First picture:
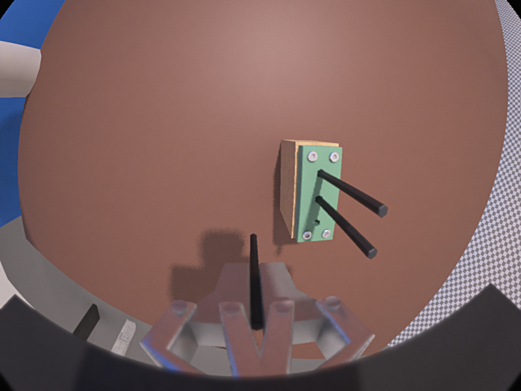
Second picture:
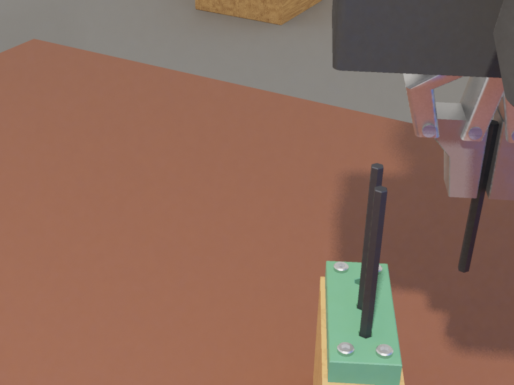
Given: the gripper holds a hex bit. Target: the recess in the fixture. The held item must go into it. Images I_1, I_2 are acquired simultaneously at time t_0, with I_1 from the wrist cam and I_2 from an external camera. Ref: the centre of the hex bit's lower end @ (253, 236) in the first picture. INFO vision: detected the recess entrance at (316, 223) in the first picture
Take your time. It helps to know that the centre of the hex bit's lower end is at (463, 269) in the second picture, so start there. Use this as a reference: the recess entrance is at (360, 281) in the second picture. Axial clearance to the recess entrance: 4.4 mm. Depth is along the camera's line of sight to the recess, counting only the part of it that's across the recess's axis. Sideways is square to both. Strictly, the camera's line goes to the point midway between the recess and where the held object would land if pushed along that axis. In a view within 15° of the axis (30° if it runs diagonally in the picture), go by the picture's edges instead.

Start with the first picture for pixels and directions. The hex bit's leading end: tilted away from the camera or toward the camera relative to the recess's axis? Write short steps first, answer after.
Leading end at (253, 236)
50 mm back along its center line: (255, 299)
If it were straight, that would be at (256, 303)
The difference has a component of 4.6 px toward the camera
At about 1.95 px/mm, that's 4.6 / 1.95 = 2.4 mm
Its tail end leans asin(2.4 / 50) = 3° that way, so its leading end points away from the camera
Answer: away

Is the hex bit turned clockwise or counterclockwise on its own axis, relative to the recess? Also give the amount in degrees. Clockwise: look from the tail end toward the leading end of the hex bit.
Unclear from this view: somewhere between 17° clockwise and 12° counterclockwise. I'd look again from closer, or from another side.

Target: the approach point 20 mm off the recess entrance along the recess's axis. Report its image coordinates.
(328, 239)

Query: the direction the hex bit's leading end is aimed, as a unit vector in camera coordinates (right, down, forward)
[-0.05, -0.25, 0.97]

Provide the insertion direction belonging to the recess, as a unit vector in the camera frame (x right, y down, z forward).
[-0.06, -0.30, 0.95]

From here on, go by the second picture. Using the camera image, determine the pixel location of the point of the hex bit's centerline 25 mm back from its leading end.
(474, 214)

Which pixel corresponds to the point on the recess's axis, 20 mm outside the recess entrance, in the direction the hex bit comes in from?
(365, 236)

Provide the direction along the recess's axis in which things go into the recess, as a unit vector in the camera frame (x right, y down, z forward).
[-0.02, 0.87, 0.49]

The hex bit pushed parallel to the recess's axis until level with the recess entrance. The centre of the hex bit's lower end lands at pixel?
(461, 279)

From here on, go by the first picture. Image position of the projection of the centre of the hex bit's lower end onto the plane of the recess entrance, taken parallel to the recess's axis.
(253, 232)

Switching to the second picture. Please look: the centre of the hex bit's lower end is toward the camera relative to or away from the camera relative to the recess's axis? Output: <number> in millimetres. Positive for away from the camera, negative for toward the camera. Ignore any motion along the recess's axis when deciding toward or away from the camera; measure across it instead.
+11.6

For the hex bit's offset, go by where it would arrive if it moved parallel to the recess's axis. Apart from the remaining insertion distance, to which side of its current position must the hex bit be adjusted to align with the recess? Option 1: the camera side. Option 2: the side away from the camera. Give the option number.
1
